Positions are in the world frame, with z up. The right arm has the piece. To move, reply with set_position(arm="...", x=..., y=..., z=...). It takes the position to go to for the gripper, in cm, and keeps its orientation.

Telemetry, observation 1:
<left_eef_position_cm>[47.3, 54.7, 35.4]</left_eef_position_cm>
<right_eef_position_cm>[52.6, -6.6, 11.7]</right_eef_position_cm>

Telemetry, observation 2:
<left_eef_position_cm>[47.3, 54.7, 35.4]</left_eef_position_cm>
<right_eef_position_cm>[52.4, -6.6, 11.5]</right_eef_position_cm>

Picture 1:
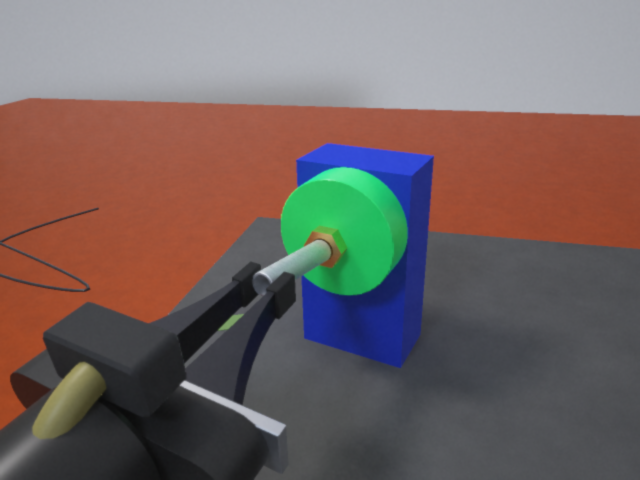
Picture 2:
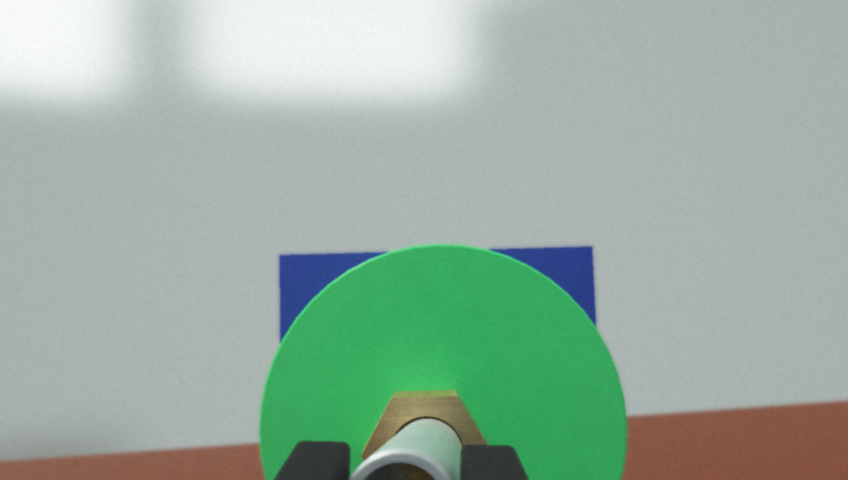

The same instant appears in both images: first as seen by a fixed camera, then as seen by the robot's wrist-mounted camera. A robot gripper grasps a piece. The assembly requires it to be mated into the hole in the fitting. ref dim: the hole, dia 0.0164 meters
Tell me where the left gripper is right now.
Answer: [47.3, 54.7, 35.4]
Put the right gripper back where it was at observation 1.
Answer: set_position(arm="right", x=52.6, y=-6.6, z=11.7)
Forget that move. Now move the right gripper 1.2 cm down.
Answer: set_position(arm="right", x=52.4, y=-6.6, z=10.3)
